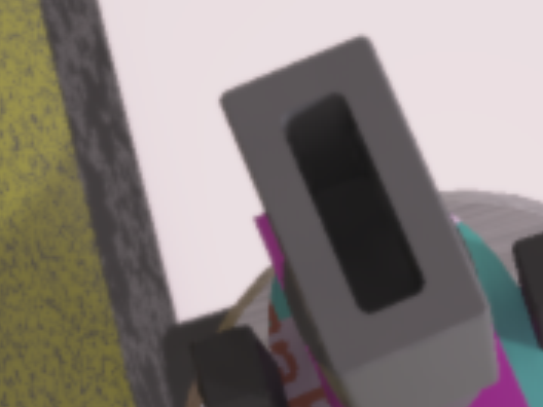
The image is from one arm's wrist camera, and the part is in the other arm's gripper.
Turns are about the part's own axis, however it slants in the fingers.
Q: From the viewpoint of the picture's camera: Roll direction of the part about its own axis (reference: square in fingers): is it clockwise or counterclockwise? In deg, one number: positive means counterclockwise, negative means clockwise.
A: +7
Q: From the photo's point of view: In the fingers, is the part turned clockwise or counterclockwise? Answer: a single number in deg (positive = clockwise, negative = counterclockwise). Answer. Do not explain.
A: -7
